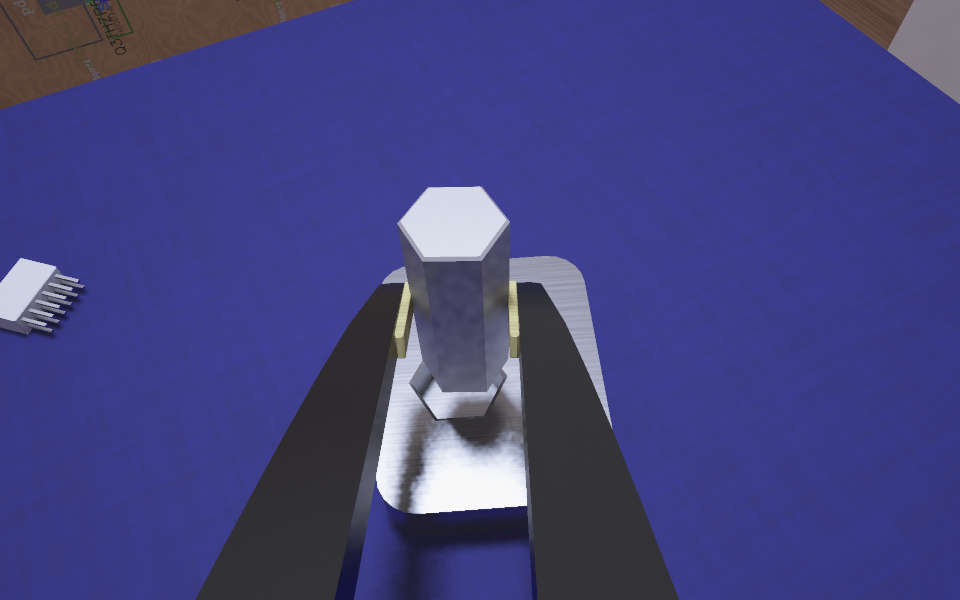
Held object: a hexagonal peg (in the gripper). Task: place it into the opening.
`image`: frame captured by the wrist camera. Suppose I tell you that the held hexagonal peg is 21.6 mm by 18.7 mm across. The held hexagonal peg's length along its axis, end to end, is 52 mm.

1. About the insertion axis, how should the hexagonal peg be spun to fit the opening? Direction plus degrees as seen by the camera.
CCW 4°

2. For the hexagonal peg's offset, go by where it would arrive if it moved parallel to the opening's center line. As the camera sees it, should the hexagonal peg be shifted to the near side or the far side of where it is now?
the far side

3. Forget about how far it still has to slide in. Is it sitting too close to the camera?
Yes

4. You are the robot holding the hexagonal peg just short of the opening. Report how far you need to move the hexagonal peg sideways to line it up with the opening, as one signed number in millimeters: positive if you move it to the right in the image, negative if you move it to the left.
-2.3 mm
